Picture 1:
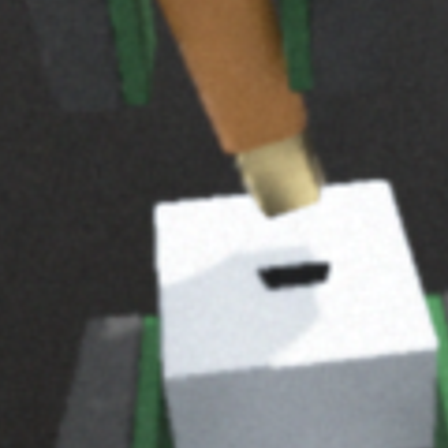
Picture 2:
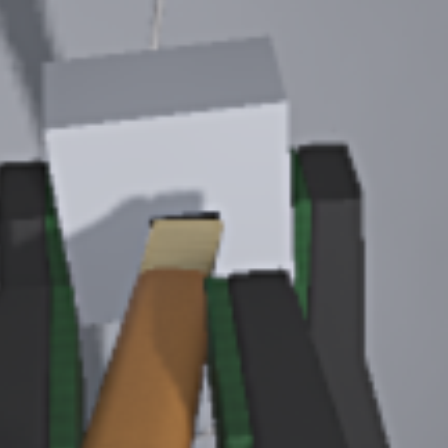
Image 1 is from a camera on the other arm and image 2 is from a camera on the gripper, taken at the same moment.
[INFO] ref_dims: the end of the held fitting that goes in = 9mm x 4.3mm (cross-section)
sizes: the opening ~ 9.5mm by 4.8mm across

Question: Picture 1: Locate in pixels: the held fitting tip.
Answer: (291, 203)
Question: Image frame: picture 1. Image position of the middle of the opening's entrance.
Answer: (295, 275)
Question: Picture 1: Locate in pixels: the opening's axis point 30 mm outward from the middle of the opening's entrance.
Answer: (280, 47)
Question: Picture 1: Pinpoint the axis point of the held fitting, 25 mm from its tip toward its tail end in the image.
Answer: (223, 19)
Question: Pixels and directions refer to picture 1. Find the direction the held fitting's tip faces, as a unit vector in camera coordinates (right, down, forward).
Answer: [0.27, 0.70, 0.66]
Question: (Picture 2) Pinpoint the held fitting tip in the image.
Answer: (190, 232)
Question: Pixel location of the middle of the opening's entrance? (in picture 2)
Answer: (185, 228)
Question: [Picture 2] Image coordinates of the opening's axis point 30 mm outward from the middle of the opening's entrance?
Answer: (205, 389)
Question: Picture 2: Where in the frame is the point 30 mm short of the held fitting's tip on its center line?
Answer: (147, 408)
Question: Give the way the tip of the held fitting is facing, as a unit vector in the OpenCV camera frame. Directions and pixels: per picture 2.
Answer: [0.17, -0.67, 0.72]
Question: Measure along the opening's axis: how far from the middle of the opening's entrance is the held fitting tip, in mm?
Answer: 7.1 mm
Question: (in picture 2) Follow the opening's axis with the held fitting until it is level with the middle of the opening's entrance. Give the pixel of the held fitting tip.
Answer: (185, 199)
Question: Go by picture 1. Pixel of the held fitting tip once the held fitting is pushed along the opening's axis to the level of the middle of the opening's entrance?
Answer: (294, 250)
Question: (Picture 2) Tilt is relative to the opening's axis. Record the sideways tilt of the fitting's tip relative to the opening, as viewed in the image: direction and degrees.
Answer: Right, 13.4°
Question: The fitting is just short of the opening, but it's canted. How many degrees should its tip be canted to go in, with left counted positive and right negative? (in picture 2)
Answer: +13.4°
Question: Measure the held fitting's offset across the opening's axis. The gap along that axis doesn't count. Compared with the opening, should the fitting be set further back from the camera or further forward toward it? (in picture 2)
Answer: Further back
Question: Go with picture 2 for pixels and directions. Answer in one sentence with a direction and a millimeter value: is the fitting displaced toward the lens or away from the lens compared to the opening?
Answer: It is displaced 4.8 mm toward the lens.
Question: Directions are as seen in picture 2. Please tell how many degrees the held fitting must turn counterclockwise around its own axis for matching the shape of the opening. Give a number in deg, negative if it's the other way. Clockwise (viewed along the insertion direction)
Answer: -1.4
